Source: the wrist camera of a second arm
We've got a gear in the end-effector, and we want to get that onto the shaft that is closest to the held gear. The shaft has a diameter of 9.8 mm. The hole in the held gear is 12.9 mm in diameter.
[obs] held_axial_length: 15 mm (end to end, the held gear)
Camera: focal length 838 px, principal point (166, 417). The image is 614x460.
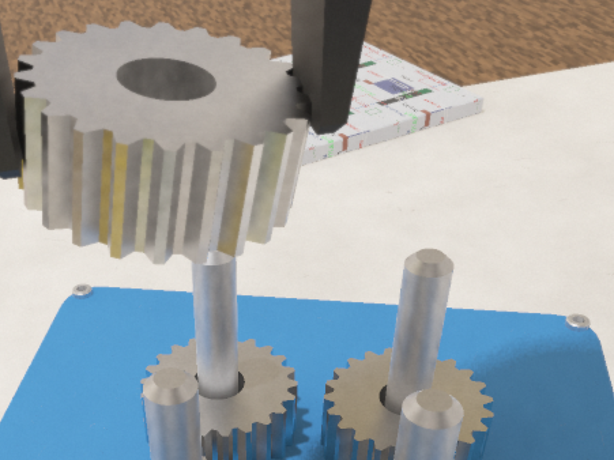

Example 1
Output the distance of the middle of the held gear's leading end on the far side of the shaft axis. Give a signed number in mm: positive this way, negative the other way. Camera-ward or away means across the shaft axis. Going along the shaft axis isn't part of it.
-4.3

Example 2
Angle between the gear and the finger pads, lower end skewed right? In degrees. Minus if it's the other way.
-10

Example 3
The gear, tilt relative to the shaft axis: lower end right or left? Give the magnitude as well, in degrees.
9° left

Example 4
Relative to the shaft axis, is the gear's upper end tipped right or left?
Right

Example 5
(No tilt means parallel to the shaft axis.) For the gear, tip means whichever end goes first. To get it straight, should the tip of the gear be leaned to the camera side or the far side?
Lean it 3° to the camera side.

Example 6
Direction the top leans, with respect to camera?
Toward the camera.
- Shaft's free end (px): (169, 378)
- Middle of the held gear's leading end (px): (156, 185)
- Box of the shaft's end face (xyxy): [153, 367, 186, 388]
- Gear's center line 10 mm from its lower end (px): (162, 117)
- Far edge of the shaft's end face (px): (168, 367)
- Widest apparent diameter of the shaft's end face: 33 px
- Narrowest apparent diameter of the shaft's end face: 21 px
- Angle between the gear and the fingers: 12°
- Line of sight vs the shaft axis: 50°
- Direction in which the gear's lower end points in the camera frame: [-0.09, 0.71, 0.70]
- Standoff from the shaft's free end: 38.5 mm
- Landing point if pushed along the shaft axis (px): (174, 393)
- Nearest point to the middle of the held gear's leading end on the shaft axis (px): (151, 172)
